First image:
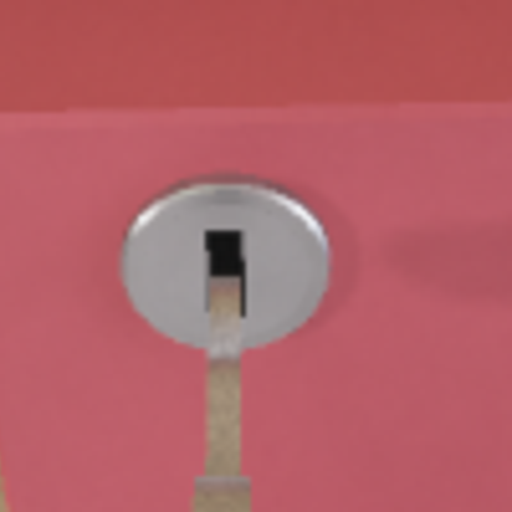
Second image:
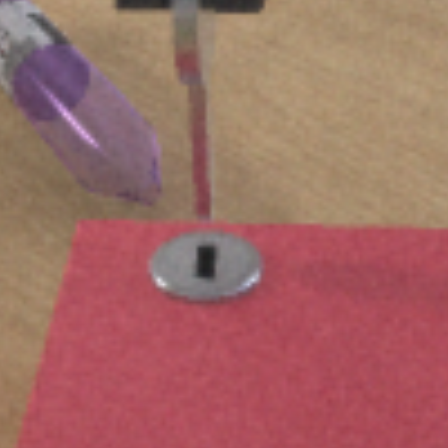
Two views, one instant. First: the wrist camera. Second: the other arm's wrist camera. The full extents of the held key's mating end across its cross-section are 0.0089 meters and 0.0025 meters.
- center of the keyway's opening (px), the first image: (225, 274)
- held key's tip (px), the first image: (225, 288)
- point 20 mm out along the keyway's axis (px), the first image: (226, 434)
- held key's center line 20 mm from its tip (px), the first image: (223, 460)
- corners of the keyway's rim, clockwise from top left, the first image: (205, 230), (243, 229), (245, 316), (208, 317)
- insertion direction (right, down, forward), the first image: [0.00, -0.76, 0.65]
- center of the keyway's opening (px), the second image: (206, 261)
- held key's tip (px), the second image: (207, 216)
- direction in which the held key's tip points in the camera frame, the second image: [0.07, 0.85, 0.52]
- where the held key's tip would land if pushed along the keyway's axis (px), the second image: (208, 248)
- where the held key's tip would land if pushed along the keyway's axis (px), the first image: (225, 240)
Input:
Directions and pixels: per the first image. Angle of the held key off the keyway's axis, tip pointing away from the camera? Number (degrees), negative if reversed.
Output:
0
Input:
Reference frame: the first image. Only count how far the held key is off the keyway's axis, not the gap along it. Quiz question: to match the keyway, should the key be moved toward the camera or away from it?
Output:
Away from it
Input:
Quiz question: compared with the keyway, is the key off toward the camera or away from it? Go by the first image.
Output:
Toward it
